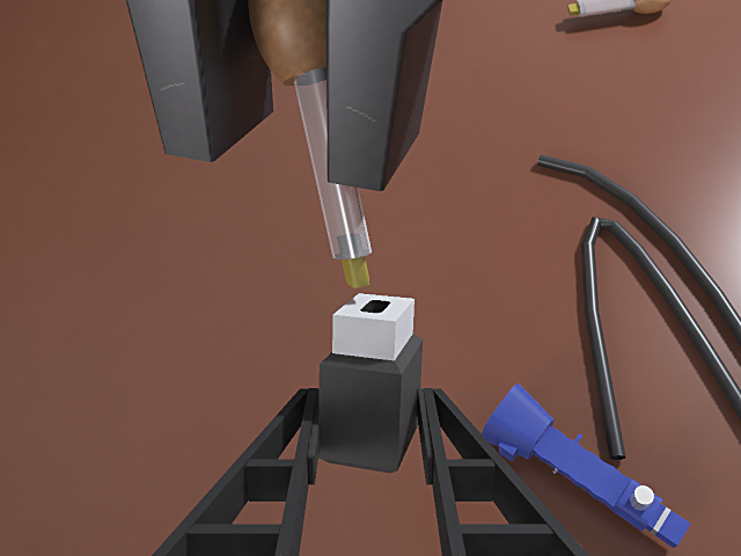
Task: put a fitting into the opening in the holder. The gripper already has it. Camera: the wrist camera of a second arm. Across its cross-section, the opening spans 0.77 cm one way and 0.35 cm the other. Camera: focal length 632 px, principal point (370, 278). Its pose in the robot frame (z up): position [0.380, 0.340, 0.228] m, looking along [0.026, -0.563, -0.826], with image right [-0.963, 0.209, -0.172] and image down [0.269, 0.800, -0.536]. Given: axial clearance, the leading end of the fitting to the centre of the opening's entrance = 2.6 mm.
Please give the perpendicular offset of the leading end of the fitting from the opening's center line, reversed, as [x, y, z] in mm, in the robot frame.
[-2.6, 3.1, 1.8]
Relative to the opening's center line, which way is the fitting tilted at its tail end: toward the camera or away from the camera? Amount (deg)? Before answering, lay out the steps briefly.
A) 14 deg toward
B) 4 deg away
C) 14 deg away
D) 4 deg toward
If it were straight, the fitting would be seen about 77° from end-on
It's seen about 81° from end-on
Its tail end leans 81 - 77 = 4° away from the camera, so its tip points toward the camera
=> B
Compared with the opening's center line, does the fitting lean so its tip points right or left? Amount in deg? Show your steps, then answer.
Tip at (358, 284)
30 mm back along its center line: (317, 94)
If it were straight, that would be at (363, 89)
The difference has a component of 46.8 px left
At about 6.62 px/mm, that's 46.8 / 6.62 = 7.1 mm
Its tail end leans asin(7.1 / 30) = 14° that way, so its tip points right
=> Right, 14 deg
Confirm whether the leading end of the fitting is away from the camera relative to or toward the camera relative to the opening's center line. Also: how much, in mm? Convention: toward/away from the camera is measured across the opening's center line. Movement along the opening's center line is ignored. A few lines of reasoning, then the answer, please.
Tip at (358, 284), opening at (375, 306)
Gap along the axis ≈ 2.6 mm
Pushed straight in, it lands at (358, 300)
Its miss has a component of 5.5 px away from the camera
Scale that way ≈ 1.64 px/mm
Offset = 5.5 / 1.64 = 3.4 mm
=> Away, 3.4 mm
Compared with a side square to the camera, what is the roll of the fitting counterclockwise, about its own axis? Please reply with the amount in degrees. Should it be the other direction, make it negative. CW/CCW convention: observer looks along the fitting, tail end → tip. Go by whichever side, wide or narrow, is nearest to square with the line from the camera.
10
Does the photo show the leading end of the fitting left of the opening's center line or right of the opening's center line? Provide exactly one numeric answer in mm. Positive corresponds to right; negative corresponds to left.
-2.9
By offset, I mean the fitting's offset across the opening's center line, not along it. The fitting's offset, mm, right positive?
-2.9 mm
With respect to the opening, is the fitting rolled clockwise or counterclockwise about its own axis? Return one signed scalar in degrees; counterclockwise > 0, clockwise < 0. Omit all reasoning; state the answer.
29
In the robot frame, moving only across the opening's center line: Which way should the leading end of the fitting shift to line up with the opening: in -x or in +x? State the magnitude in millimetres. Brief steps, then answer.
Move right ≈ 2.9 mm, along [-0.95, 0.23, -0.19]
Move away from the camera ≈ -3.3 mm, along [-0.04, -0.72, -0.69]
x: 2.9 × -0.95 + -3.3 × -0.04 = -2.6 mm
=> -x, 2.6 mm
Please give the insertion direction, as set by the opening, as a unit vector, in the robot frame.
[0.30, 0.65, -0.70]
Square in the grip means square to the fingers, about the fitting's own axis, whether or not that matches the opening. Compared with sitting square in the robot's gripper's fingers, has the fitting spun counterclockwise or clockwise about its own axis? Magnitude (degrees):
Counterclockwise, 29 deg
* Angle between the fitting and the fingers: 30 deg
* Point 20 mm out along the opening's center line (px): (380, 176)
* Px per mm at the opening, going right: 6.4
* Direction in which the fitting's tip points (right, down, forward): [0.21, 0.97, 0.15]
